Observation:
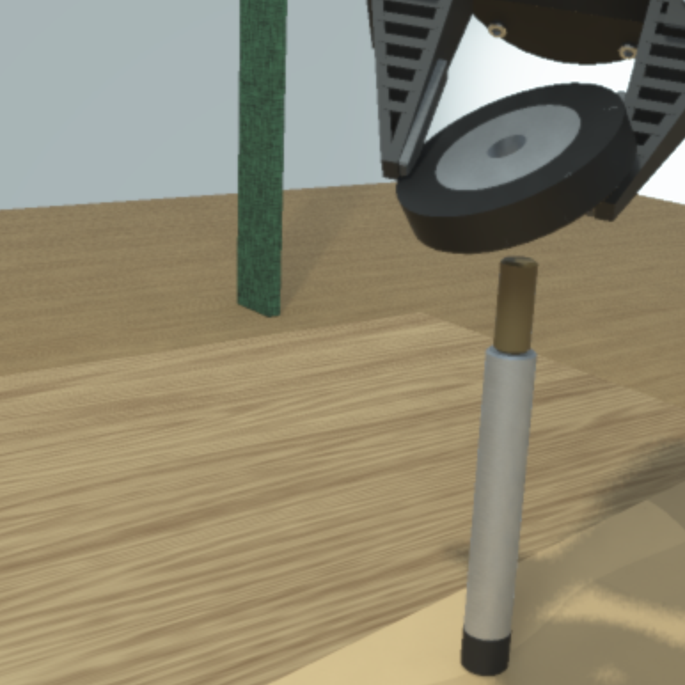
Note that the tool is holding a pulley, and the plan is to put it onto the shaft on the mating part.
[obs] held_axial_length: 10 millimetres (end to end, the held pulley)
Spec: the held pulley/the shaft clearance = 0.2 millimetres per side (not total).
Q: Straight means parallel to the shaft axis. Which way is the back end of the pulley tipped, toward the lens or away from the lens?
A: Toward the lens

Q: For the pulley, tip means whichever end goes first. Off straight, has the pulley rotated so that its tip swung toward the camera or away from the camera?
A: Away from the camera

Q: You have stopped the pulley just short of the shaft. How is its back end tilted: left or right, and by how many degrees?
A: Left, 24°
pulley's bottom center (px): (522, 185)
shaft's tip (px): (519, 259)
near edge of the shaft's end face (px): (519, 262)
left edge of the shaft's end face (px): (503, 258)
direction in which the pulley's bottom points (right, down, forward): [0.39, 0.74, 0.54]
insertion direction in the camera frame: [-0.05, 0.94, 0.33]
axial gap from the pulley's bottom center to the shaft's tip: 1.6 cm
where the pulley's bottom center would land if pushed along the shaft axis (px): (515, 260)
